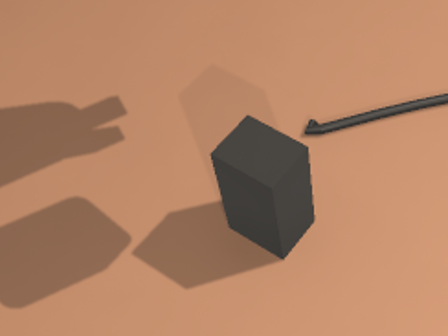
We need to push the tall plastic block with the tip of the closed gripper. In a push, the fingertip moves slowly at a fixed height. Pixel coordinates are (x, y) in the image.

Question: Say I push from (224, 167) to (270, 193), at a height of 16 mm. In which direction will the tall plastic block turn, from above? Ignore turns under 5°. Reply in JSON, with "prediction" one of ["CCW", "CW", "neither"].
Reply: {"prediction": "CW"}
